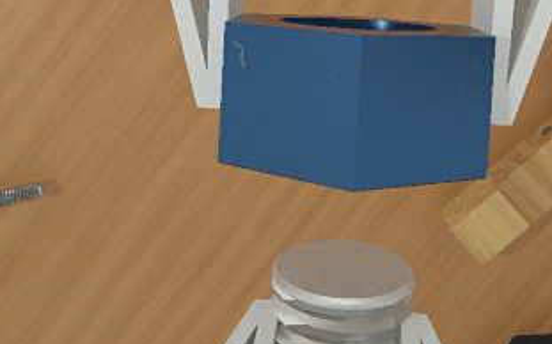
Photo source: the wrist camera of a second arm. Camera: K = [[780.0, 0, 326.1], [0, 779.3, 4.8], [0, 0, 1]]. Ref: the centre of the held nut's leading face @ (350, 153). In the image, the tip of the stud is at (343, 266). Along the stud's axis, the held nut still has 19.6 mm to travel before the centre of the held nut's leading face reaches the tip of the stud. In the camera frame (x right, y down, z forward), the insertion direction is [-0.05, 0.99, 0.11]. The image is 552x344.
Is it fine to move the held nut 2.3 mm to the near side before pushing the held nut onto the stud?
Not yet. That move goes the wrong way. Swing the held nut's back end 4° to the near side, pivoting on its leading end. Move the held nut 2.3 mm to the far side. Then slide it straight on.
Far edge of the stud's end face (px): (344, 239)
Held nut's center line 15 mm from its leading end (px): (356, 58)
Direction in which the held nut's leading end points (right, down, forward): [-0.06, 1.00, 0.04]
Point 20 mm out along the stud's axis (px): (350, 146)
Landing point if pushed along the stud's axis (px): (343, 273)
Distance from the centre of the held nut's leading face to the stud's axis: 2.3 mm
